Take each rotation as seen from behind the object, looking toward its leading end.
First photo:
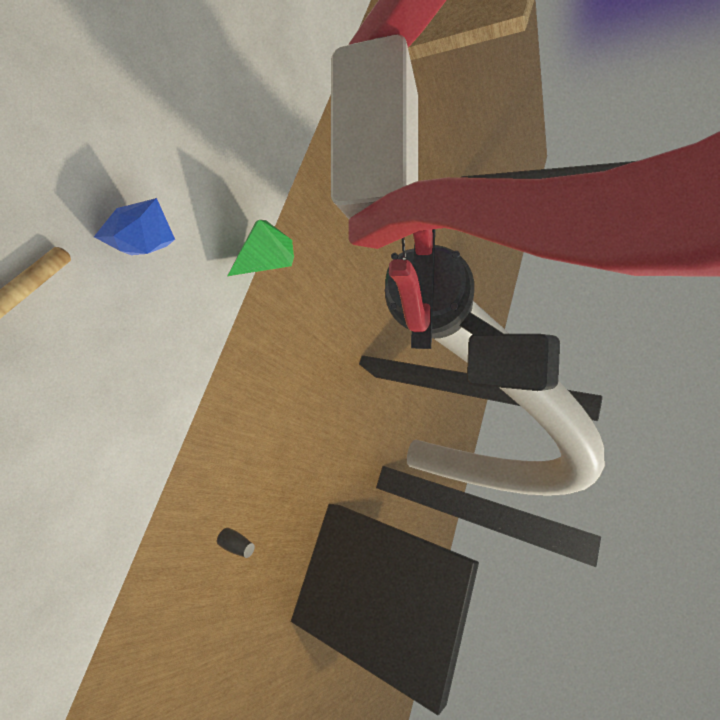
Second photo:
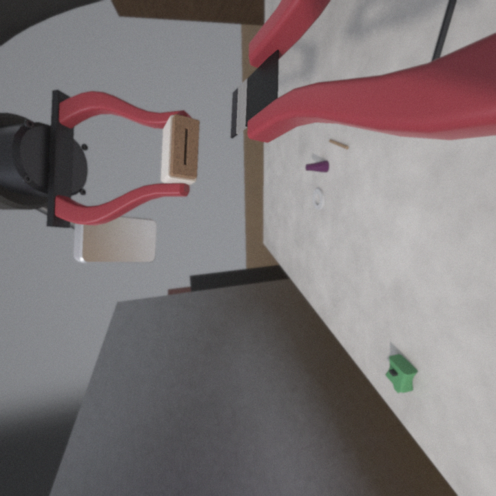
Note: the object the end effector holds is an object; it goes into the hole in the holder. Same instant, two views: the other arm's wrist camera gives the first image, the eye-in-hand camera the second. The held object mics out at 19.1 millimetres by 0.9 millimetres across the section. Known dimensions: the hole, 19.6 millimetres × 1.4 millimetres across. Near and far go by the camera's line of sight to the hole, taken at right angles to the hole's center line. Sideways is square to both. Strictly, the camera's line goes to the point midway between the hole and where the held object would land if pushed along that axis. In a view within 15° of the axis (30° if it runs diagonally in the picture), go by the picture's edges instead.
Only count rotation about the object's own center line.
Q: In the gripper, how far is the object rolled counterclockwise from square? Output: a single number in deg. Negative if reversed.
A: -6
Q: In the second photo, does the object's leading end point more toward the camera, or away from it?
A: away
